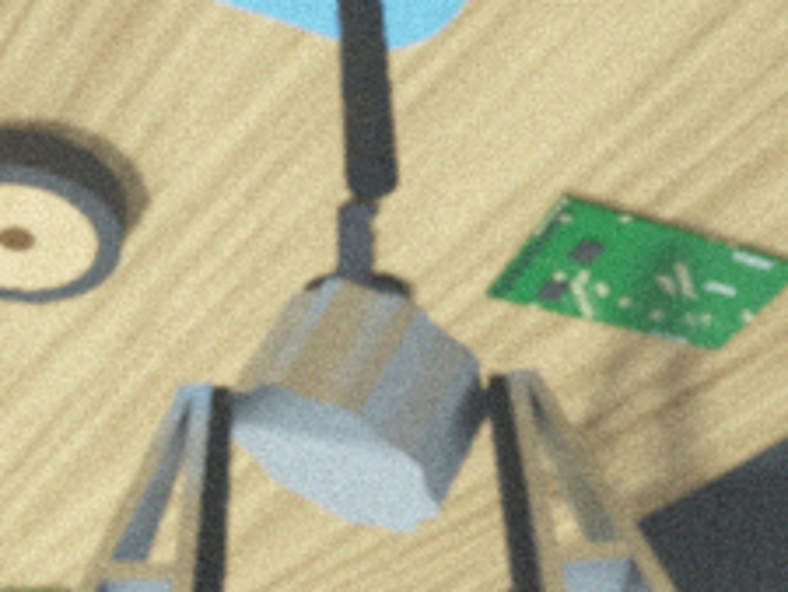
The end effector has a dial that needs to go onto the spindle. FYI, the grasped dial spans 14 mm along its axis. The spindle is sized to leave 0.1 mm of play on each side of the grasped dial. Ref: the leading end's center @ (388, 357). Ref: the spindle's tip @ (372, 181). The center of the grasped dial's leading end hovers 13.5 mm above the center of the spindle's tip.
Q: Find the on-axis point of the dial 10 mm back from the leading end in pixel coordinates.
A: (346, 429)

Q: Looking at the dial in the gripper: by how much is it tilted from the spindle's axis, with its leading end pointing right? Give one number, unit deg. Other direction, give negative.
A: +29

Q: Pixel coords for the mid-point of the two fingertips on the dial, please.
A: (359, 390)

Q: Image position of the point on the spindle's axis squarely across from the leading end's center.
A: (378, 282)

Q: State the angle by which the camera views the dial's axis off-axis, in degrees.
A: 61

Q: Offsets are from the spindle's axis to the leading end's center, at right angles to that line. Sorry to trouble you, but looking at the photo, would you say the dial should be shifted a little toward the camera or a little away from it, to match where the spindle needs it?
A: toward

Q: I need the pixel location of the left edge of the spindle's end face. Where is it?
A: (344, 183)

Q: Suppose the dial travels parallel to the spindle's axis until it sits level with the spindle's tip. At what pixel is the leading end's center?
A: (382, 260)
